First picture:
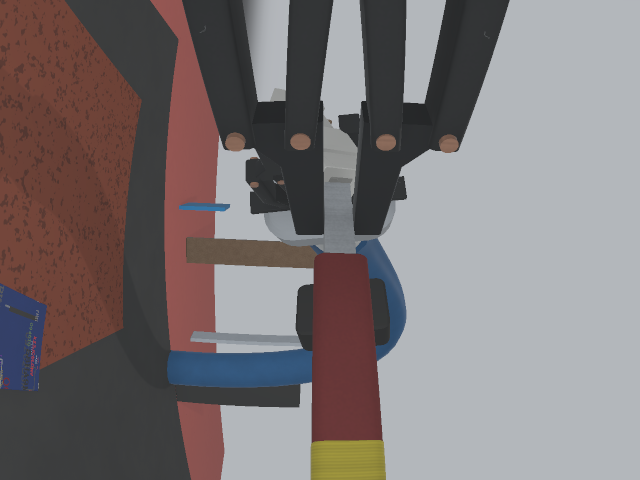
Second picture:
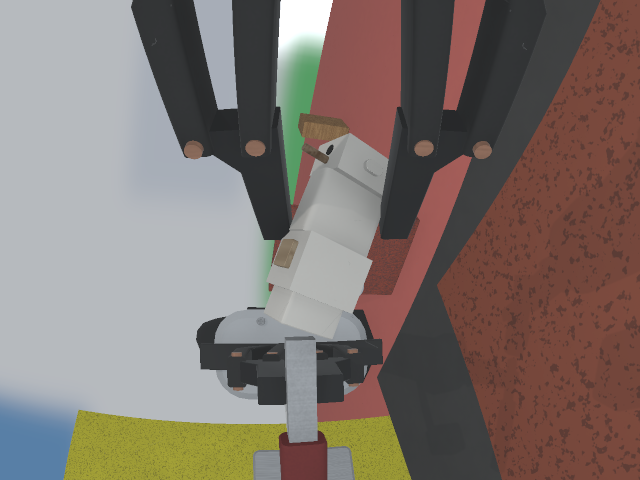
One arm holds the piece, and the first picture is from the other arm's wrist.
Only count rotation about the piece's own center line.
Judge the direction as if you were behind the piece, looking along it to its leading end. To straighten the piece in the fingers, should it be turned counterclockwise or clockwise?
Clockwise
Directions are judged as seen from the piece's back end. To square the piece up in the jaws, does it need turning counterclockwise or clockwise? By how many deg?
32 degrees clockwise
